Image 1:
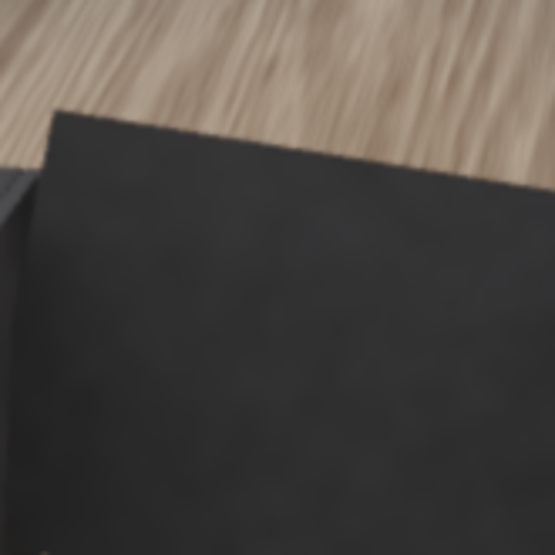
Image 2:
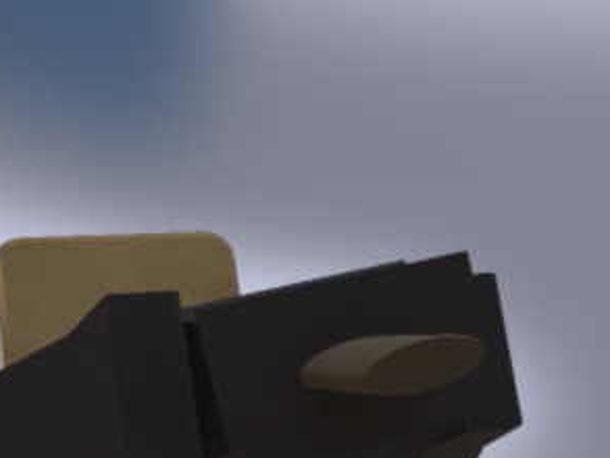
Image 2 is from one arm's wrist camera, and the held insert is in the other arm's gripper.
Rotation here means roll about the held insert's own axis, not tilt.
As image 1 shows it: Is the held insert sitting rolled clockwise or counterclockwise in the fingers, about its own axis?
Clockwise

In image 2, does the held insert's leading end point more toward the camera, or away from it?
Toward
